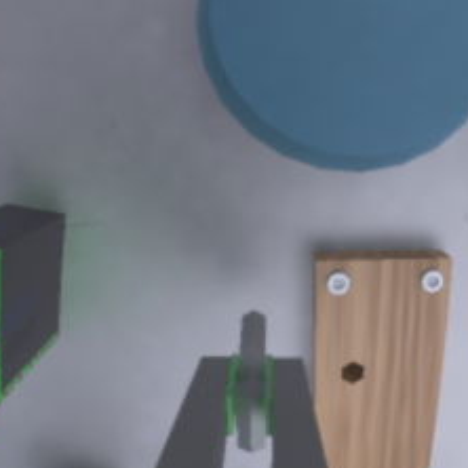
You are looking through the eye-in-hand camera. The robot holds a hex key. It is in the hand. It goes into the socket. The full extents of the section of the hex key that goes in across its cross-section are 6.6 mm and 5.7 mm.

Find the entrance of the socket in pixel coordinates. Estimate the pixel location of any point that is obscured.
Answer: (352,372)

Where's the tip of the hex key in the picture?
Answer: (254,320)

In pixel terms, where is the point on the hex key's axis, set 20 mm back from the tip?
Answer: (252,369)

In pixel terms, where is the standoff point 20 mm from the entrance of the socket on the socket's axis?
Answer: (364,411)

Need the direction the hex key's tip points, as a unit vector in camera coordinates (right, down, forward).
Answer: [-0.01, -0.39, 0.92]

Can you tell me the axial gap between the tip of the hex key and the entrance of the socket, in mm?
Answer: 8.6

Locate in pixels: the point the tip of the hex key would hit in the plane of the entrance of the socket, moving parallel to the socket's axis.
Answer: (255,308)

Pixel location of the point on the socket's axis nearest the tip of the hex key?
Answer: (357,388)

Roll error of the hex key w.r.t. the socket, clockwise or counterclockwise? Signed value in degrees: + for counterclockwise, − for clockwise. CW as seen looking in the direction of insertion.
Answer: -1.0

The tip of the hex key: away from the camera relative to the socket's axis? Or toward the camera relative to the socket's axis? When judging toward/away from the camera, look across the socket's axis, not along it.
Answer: toward

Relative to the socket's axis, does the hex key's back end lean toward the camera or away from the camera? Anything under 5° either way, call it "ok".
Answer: away

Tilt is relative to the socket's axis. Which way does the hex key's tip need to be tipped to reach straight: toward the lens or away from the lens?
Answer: Away from the lens, by 8.6°.

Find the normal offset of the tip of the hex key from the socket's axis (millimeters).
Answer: 31.9
